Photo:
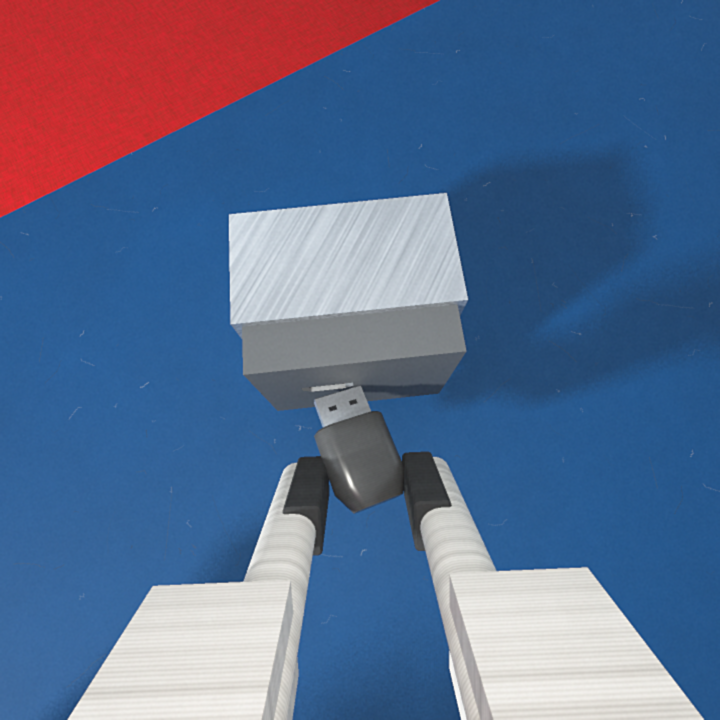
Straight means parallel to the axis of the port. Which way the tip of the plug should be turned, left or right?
It should be turned to the right.
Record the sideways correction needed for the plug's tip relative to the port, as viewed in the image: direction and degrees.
Right, 14.8°
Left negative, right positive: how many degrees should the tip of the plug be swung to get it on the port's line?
14.8°
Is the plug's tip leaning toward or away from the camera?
It's leaning away from the camera.
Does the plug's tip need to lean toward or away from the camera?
It needs to lean toward the camera.
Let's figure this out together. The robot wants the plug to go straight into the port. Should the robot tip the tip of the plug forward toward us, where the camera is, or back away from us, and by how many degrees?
Forward toward us, 4.8 degrees.
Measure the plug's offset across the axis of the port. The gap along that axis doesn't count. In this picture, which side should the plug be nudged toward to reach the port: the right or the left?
It should be nudged toward the left.
